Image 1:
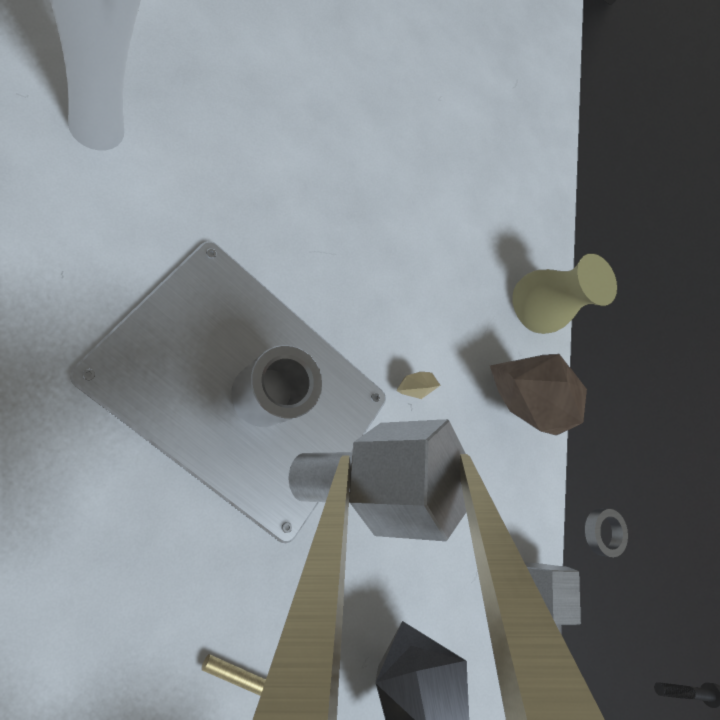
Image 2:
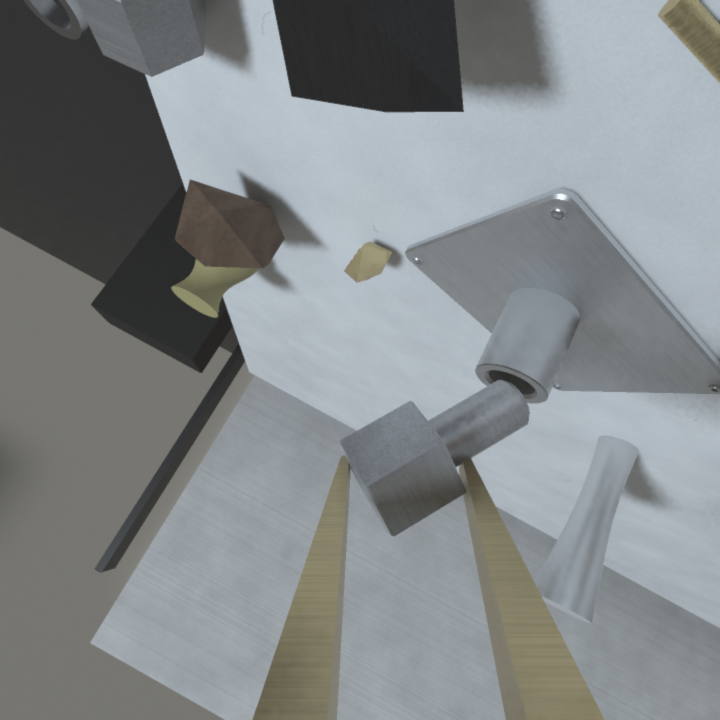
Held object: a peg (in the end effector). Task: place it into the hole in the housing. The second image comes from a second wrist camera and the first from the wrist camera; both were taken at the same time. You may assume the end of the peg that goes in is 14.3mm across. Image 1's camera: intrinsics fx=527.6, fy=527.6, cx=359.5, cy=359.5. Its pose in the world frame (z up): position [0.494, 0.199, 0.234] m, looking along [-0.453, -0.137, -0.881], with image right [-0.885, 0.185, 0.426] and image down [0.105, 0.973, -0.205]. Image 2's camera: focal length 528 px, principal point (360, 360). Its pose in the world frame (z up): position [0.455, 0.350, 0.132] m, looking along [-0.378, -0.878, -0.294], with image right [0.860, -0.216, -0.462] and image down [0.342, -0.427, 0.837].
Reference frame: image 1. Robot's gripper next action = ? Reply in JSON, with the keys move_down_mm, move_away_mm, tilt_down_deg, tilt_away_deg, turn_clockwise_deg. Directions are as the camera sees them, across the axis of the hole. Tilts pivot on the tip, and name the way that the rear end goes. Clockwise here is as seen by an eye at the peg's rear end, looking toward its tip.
{"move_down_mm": -30.6, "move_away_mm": 10.7, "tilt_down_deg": -11, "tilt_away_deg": -31, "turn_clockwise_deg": 0}
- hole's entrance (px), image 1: (288, 381)
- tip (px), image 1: (299, 476)
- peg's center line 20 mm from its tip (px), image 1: (355, 477)
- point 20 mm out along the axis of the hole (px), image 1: (307, 370)
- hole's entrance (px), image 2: (510, 384)
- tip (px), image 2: (516, 399)
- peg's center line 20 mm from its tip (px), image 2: (455, 435)
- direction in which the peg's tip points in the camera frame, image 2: [0.87, -0.47, 0.16]
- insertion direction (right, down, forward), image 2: [0.46, -0.84, 0.29]
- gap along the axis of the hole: 16.2 mm
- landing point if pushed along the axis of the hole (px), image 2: (538, 350)
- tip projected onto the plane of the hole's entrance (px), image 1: (283, 477)
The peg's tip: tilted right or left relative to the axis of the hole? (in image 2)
right
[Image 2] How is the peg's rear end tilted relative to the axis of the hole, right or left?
left
